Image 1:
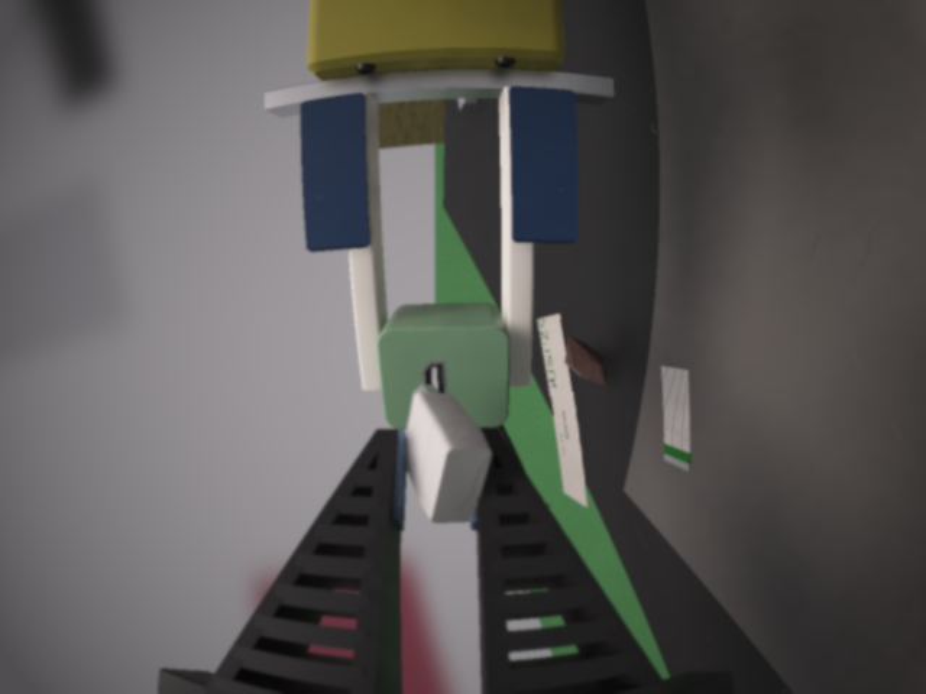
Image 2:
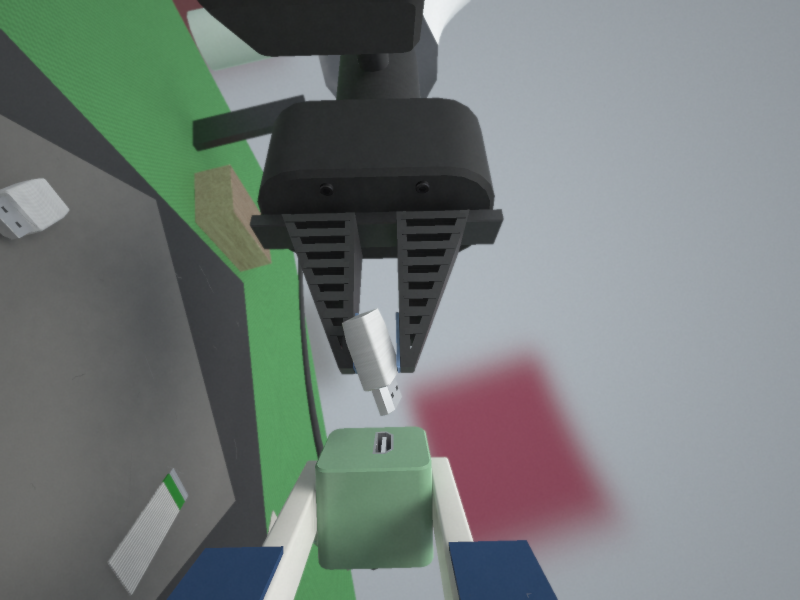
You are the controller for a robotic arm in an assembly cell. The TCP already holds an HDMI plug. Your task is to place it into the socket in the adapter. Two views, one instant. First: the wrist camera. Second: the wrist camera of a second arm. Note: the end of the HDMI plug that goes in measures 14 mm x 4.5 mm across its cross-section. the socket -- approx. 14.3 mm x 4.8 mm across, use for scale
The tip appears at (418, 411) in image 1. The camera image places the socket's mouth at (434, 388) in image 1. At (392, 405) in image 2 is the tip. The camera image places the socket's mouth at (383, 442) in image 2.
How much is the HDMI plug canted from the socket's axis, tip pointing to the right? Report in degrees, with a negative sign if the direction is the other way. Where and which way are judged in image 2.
18
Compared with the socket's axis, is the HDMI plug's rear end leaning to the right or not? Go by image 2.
No
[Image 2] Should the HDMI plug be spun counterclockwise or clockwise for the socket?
Counterclockwise
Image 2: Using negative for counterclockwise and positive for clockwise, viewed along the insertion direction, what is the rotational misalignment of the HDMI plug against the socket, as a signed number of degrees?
+14°
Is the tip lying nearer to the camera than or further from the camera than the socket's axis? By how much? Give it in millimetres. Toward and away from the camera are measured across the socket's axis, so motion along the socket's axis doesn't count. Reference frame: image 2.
Further, 0.1 mm
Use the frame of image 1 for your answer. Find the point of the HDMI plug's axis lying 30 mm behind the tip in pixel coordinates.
(458, 483)
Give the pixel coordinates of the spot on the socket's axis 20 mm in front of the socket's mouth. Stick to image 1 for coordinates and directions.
(430, 426)
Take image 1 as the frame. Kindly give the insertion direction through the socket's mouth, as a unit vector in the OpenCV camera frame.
[-0.01, -0.32, 0.95]
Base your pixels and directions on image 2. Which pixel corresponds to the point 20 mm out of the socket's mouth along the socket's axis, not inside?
(382, 382)
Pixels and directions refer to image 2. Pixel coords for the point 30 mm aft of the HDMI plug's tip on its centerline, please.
(362, 319)
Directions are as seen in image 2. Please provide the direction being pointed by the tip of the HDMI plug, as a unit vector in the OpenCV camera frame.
[0.33, 0.94, 0.07]
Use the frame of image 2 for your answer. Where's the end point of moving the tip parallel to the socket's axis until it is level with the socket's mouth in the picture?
(393, 441)
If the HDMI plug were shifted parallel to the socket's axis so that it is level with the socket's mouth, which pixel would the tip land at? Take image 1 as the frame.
(422, 389)
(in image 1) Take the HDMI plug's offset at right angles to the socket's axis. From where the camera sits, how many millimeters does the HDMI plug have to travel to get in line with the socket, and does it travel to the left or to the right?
3.2 mm, to the right
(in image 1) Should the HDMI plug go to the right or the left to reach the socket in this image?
The right
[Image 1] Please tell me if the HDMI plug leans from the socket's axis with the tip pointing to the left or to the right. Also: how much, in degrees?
Left, 17°
